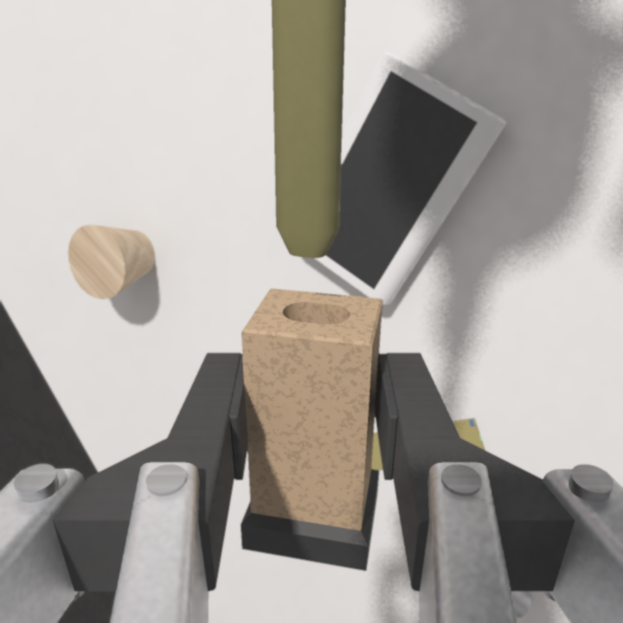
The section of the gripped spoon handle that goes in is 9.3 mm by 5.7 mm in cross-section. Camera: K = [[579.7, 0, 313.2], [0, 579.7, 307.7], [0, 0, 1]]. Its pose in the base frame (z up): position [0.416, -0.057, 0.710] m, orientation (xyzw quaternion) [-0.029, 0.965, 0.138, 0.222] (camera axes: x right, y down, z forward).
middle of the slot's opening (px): (316, 312)
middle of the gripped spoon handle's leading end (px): (307, 253)
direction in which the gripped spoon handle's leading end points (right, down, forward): [-0.01, 0.90, 0.44]
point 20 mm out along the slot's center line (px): (317, 184)
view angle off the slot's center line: 63°
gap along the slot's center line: 9.7 mm
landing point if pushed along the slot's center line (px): (307, 312)

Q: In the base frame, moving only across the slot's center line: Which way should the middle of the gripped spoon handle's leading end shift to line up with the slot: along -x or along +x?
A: -x

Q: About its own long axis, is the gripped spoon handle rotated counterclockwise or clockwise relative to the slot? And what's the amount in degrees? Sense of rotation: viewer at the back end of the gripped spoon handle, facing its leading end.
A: 4° clockwise

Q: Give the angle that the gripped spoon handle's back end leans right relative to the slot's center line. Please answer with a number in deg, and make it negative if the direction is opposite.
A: 0

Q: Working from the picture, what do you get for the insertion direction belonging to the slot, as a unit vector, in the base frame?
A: [0.09, 0.98, -0.15]

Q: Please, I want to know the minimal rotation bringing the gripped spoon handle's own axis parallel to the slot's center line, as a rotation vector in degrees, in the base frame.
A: [0, 0, 0]

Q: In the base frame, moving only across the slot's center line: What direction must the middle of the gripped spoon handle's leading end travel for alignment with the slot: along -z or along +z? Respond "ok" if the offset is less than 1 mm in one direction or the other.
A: ok
